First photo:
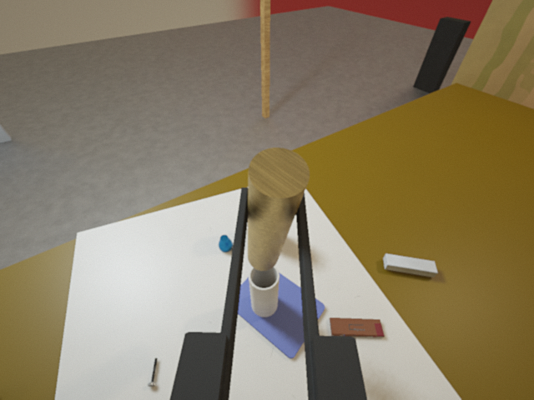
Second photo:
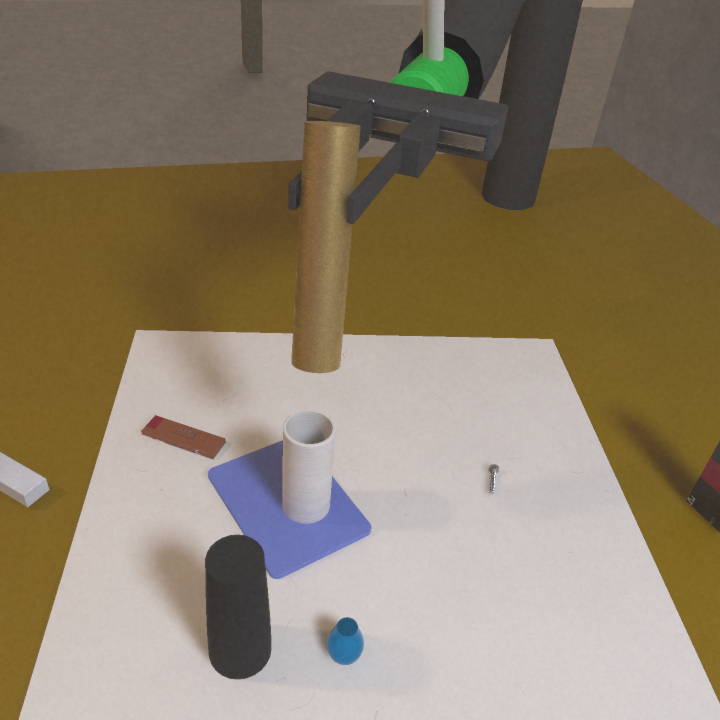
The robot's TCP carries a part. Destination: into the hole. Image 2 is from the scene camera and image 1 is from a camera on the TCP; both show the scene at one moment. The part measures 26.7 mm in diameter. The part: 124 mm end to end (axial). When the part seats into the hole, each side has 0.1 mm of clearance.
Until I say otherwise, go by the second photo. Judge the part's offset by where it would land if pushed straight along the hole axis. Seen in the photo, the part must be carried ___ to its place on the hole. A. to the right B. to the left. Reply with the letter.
B
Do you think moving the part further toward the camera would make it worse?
No
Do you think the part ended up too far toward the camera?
No
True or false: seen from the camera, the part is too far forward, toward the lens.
False
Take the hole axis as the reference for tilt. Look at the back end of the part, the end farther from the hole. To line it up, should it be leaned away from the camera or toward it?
Toward it
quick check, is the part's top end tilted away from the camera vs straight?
yes
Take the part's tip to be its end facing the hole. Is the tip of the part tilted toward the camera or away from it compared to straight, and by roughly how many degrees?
Toward the camera, 16.1°
